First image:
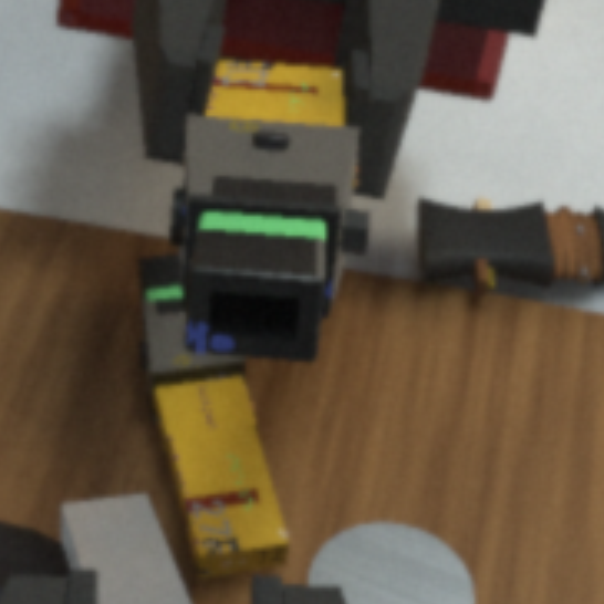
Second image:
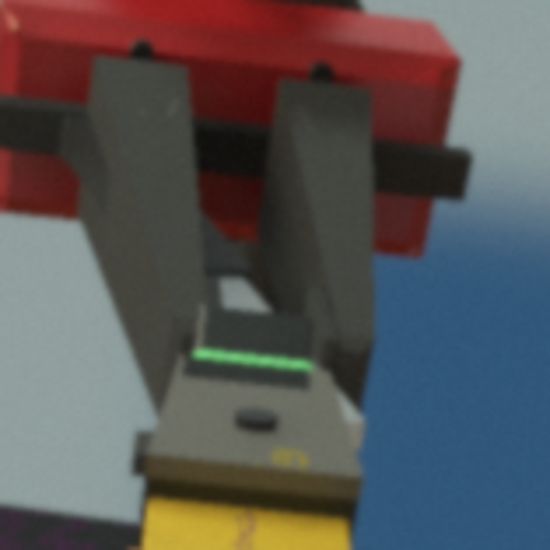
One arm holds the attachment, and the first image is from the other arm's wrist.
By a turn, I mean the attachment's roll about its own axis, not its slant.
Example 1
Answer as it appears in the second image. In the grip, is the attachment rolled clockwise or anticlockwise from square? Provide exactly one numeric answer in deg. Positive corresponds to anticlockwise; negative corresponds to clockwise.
-6
